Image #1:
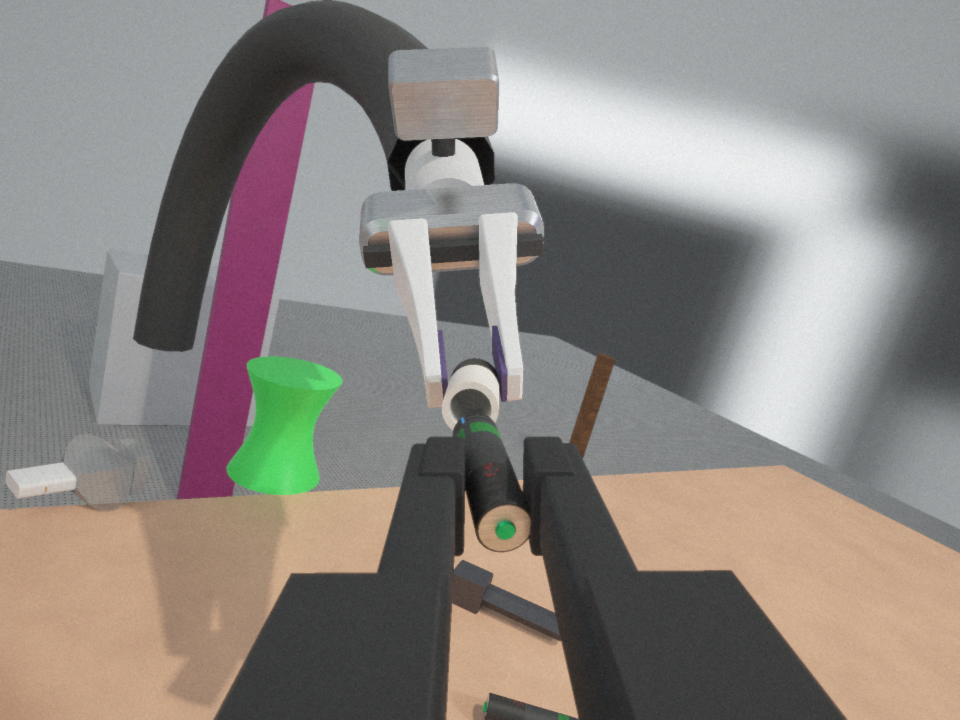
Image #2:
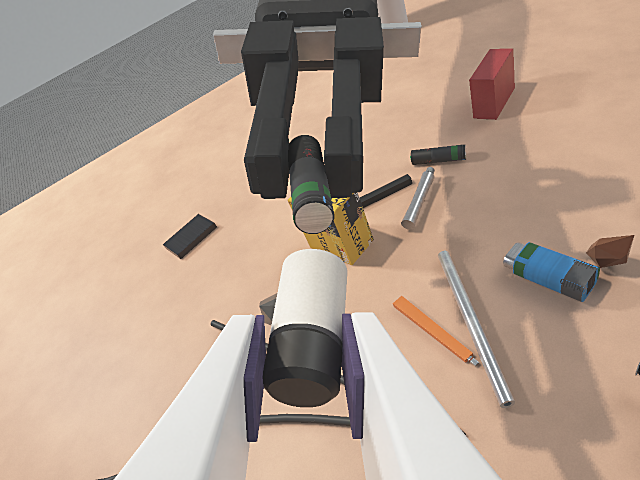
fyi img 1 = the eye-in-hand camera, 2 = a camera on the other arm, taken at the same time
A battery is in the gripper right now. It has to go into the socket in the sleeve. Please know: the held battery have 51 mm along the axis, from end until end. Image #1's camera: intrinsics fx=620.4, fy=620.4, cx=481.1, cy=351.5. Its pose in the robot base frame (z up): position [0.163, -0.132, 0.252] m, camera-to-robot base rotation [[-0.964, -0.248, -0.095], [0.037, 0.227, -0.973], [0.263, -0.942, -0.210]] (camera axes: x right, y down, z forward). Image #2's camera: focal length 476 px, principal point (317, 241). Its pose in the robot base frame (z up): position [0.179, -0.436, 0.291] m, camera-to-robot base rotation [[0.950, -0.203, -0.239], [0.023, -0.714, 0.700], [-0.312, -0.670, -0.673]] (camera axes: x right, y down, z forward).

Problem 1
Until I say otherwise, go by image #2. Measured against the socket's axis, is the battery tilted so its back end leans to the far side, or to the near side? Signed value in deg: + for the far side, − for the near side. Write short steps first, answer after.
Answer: Leading end at (313, 218)
50 mm back along its center line: (304, 149)
If it were straight, that would be at (325, 134)
The difference has a component of 16.2 px to the far side
At about 1.98 px/mm, that's 16.2 / 1.98 = 8.2 mm
Its back end leans asin(8.2 / 50) = 9° that way, so its leading end points to the near side
Final answer: 9

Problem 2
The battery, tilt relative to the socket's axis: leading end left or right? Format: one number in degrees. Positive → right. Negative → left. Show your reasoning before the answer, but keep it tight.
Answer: Leading end at (313, 218)
50 mm back along its center line: (304, 149)
If it were straight, that would be at (325, 134)
The difference has a component of 19.7 px left
At about 2.38 px/mm, that's 19.7 / 2.38 = 8.3 mm
Its back end leans asin(8.3 / 50) = 10° that way, so its leading end points right
Final answer: 10
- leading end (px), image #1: (474, 433)
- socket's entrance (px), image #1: (470, 409)
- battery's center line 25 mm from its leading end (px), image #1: (487, 474)
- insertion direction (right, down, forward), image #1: [0.03, -0.21, 0.98]
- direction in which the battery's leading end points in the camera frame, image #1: [-0.16, -0.34, 0.93]
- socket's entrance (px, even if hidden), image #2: (314, 270)
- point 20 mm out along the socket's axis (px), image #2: (320, 225)
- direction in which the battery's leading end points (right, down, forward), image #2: [0.09, 0.62, -0.78]
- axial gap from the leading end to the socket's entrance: 23.7 mm
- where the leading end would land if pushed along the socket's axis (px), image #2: (306, 271)
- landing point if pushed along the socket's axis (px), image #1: (477, 410)
